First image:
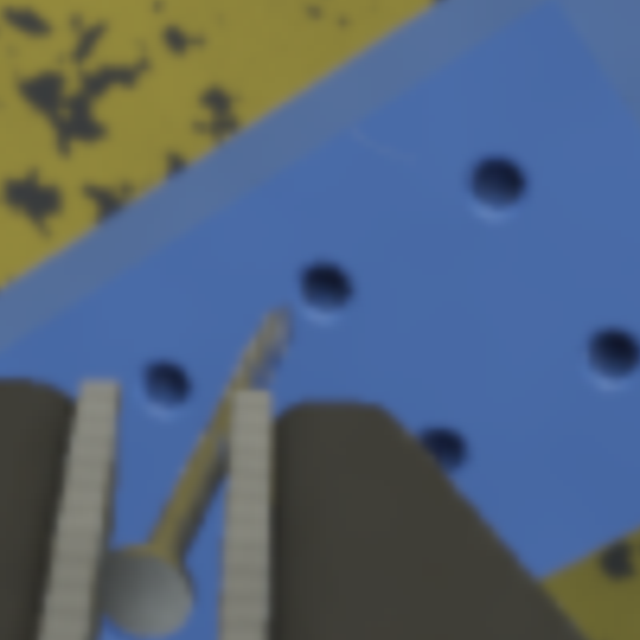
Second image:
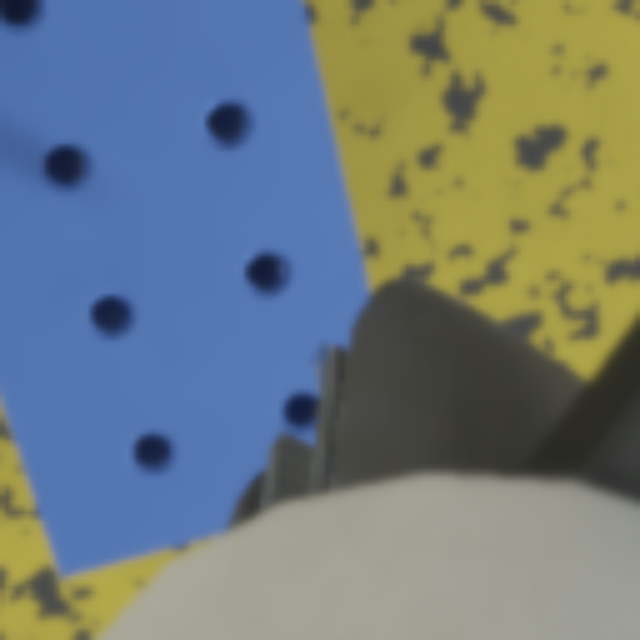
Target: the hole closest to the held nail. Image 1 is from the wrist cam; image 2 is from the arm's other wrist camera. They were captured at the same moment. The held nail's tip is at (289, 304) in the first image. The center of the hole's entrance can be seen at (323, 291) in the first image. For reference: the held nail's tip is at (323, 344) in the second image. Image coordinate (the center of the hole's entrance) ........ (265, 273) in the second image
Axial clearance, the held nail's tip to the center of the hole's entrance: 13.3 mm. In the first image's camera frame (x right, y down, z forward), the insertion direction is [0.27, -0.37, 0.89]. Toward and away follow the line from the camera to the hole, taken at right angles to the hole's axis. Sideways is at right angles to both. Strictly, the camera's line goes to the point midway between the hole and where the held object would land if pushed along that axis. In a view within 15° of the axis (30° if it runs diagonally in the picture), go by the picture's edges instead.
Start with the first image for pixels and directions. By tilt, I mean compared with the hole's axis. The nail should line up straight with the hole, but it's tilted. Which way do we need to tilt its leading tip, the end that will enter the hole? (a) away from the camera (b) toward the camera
a
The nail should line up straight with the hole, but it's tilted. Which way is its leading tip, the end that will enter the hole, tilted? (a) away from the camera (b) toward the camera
b
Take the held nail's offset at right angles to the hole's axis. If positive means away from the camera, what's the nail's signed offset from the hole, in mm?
-3.5 mm
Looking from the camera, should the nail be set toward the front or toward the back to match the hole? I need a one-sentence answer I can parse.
It should be set toward the back.
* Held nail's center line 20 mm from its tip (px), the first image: (218, 444)
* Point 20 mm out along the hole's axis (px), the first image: (263, 393)
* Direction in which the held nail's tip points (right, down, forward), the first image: [0.27, -0.45, 0.85]
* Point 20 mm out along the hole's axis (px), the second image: (296, 359)
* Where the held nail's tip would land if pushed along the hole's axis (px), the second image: (301, 288)
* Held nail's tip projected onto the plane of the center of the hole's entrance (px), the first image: (327, 242)
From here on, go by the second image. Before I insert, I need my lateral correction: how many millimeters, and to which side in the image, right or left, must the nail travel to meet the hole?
2.7 mm, left
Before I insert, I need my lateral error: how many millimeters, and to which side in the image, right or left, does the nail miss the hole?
2.7 mm, right
